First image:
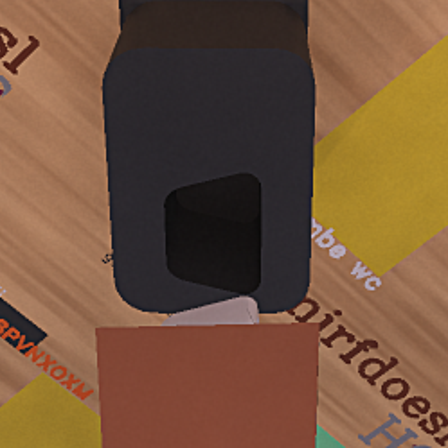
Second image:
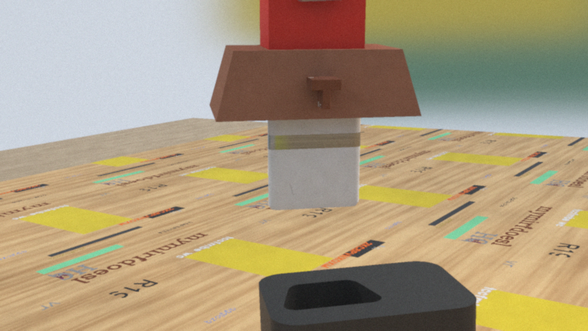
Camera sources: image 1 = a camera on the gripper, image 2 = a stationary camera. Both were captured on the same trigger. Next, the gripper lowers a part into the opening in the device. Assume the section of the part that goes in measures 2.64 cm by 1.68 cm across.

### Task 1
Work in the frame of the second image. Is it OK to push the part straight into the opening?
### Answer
Not yet. Swing the part's back end 2° left and 2° farther from the camera, pivoting on its tip. Shift the part 4.8 mm right and 1.4 mm farther from the camera. Then guide it straight in.
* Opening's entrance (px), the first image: [213, 235]
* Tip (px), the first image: [209, 357]
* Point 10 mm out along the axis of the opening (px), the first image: [211, 264]
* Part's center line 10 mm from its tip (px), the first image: [209, 398]
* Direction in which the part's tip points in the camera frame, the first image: [-0.03, -0.30, 0.95]
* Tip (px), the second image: [309, 200]
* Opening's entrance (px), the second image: [328, 293]
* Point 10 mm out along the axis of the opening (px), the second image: [327, 262]
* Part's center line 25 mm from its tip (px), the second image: [310, 116]
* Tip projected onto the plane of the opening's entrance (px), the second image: [312, 295]
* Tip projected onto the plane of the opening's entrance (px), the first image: [215, 255]
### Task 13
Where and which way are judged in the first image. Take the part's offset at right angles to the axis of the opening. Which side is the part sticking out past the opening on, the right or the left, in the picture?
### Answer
right
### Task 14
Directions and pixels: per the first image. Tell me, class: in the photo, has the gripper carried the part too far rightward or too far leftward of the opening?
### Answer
It has carried it too far rightward.
